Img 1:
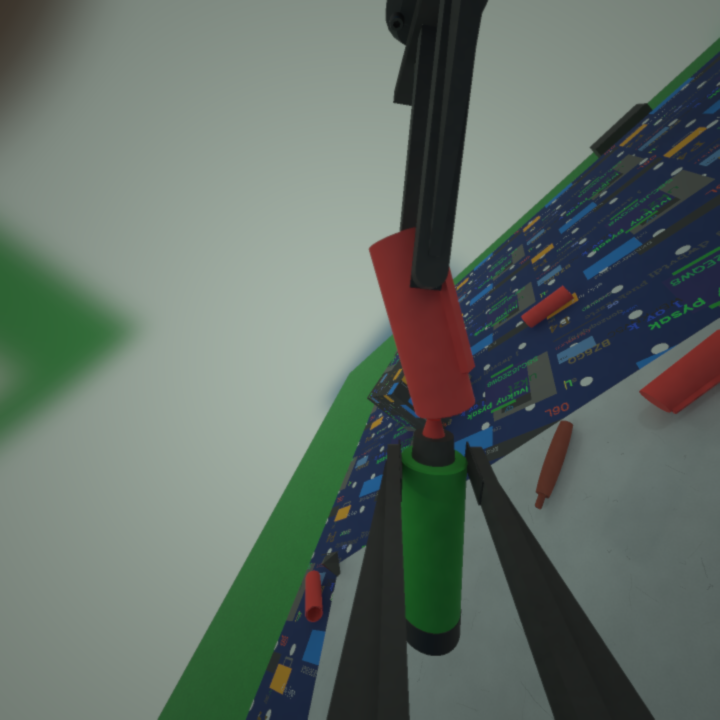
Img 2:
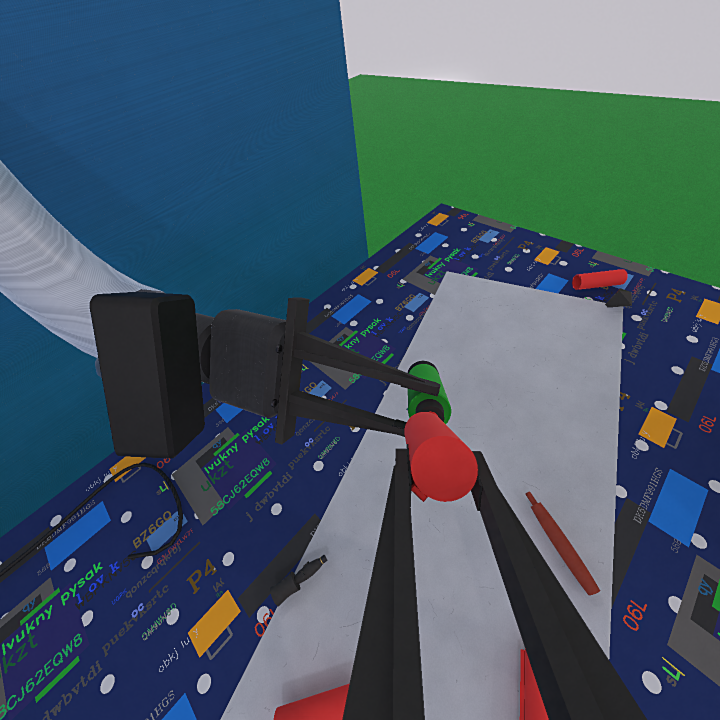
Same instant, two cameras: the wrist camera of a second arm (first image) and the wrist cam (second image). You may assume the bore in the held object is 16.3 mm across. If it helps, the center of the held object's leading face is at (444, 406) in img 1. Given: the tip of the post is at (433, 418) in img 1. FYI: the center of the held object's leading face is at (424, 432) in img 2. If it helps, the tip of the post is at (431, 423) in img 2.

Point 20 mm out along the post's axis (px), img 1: (435, 361)
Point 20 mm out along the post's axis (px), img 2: (435, 443)
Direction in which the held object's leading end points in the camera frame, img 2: [0.11, 0.04, 0.99]
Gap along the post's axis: 5.4 mm
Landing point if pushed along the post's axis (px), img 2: (424, 427)
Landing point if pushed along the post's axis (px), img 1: (444, 422)

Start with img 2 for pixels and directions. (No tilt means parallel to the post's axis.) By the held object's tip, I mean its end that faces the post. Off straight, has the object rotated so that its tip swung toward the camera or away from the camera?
Away from the camera

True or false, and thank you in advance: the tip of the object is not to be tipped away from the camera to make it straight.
True

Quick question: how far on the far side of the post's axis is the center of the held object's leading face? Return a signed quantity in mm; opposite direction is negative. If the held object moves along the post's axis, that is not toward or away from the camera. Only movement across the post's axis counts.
1.6

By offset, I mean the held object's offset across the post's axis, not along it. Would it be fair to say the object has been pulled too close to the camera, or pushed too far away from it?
pushed

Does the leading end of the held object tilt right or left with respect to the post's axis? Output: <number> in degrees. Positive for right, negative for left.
-5

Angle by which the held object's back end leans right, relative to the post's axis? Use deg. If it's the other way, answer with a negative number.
5

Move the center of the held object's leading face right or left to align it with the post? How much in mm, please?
Right, 3.9 mm

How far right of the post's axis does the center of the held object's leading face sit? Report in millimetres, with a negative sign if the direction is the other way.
-3.9

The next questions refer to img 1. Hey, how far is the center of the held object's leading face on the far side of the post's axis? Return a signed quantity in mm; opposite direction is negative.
-2.6

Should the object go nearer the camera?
No
